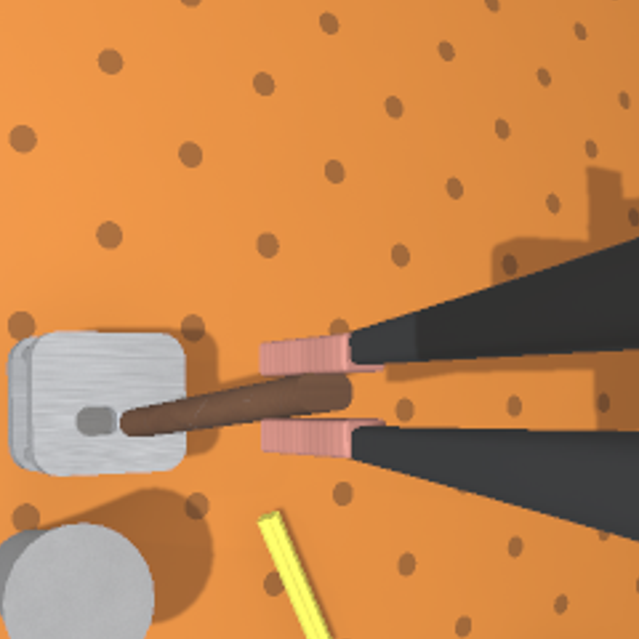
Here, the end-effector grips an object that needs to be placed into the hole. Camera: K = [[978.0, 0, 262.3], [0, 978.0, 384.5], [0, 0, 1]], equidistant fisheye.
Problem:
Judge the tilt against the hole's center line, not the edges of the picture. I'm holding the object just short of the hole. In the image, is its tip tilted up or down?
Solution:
Down
